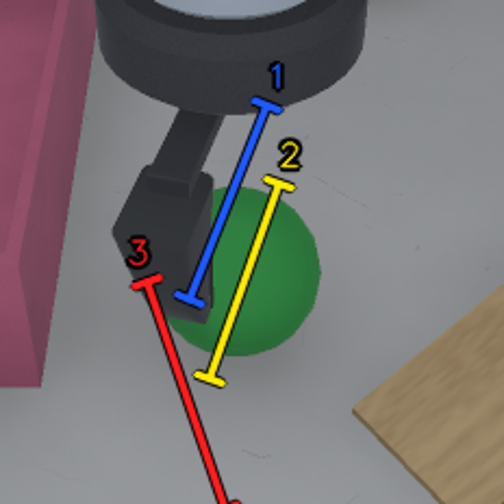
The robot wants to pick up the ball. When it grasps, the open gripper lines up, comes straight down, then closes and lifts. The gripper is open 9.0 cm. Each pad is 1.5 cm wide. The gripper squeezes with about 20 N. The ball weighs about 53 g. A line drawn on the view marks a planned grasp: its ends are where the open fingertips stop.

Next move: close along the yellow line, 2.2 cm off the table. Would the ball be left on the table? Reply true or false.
false
